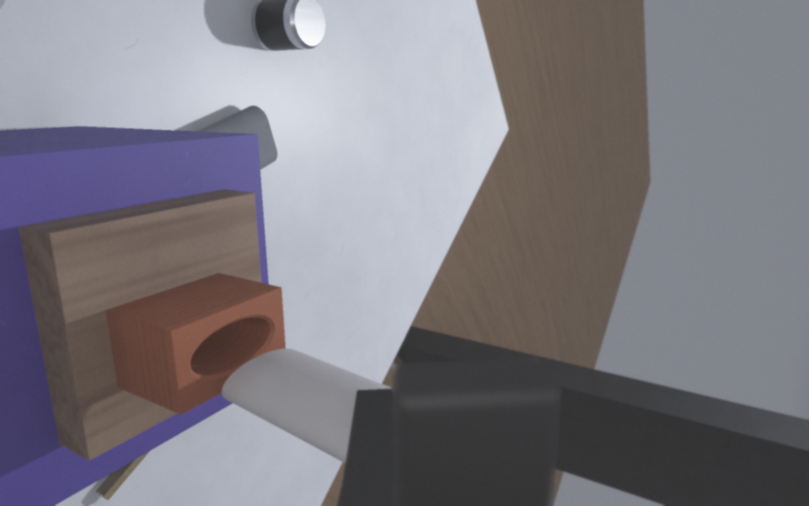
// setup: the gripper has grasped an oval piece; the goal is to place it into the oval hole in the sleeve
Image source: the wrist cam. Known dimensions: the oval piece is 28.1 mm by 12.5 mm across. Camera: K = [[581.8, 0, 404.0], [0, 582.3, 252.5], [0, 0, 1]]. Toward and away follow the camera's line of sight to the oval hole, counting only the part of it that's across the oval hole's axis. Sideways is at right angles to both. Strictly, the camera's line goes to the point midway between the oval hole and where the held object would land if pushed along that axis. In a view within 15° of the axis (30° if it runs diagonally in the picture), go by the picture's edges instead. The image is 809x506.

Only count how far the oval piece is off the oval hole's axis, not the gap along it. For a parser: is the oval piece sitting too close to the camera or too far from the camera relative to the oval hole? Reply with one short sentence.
It is too far from the camera.

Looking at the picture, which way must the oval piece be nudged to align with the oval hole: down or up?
Up

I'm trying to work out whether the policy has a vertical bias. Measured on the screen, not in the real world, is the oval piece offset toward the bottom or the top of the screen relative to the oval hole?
Bottom

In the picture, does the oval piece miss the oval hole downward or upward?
It misses downward in the picture.

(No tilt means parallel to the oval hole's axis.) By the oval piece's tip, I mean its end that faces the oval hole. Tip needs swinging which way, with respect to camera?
Toward the camera.

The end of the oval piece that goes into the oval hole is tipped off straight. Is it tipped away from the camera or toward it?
away

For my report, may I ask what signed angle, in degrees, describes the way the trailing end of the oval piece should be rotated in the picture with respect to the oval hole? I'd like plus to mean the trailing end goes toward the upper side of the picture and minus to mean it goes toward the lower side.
+4°
